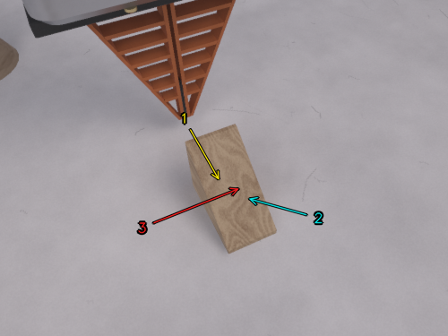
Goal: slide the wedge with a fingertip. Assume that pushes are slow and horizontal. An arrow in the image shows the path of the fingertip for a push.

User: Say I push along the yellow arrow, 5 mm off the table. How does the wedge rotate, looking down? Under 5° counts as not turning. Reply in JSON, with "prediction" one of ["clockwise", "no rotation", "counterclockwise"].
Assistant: {"prediction": "no rotation"}

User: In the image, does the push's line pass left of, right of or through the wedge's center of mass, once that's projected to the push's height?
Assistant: Through it

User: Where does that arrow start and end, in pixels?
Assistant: From [190, 129] to [218, 178]
